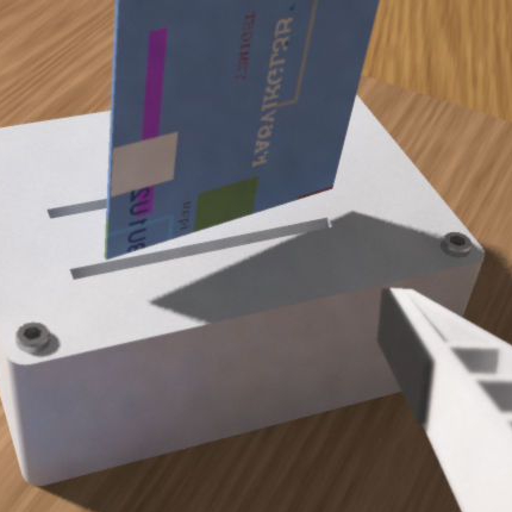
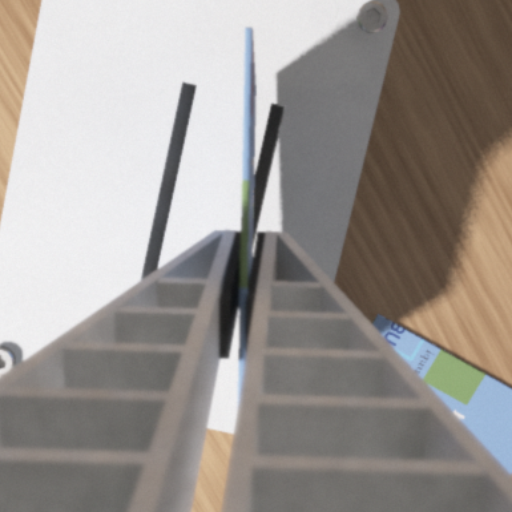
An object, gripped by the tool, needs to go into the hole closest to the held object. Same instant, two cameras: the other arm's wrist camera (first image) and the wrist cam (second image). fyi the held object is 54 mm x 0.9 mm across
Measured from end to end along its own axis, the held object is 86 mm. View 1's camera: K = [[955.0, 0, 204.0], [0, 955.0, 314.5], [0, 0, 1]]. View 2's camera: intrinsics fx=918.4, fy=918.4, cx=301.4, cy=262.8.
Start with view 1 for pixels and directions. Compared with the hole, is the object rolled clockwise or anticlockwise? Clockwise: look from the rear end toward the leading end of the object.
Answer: anticlockwise
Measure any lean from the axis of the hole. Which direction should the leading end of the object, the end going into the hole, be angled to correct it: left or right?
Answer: right
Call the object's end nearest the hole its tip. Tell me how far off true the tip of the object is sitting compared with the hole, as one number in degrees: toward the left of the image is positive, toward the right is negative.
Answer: 3°
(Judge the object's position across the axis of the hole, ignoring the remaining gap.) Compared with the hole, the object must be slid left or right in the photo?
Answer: Left
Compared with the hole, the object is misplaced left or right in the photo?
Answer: Right
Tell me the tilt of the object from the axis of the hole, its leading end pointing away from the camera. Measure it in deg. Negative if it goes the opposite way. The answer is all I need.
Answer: -1
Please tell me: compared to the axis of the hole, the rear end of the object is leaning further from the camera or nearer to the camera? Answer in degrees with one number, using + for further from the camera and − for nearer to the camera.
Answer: +1
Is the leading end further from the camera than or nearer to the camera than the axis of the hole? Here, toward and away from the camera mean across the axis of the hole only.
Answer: further
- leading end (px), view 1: (225, 221)
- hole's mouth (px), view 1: (206, 247)
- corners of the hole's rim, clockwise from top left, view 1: (69, 269), (327, 217), (333, 226), (73, 279)
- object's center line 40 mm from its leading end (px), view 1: (253, 40)
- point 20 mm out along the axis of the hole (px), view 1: (212, 168)
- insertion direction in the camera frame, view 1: [-0.06, 0.69, 0.72]
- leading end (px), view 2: (251, 219)
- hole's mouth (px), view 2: (248, 233)
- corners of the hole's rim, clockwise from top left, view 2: (271, 102), (285, 106), (227, 358), (213, 355)
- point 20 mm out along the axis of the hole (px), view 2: (246, 247)
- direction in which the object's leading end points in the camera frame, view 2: [-0.04, -0.11, 0.99]
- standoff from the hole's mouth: 6 mm
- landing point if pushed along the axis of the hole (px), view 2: (251, 216)
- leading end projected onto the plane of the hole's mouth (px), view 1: (223, 243)
